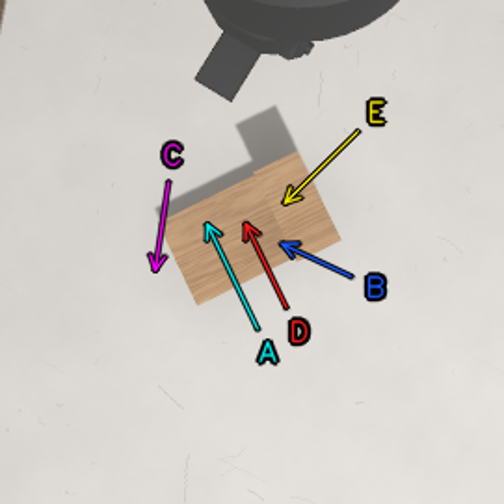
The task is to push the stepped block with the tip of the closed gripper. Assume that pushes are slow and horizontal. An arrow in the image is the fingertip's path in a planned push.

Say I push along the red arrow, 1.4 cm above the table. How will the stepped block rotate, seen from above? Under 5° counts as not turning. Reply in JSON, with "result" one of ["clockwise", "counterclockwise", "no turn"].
{"result": "clockwise"}
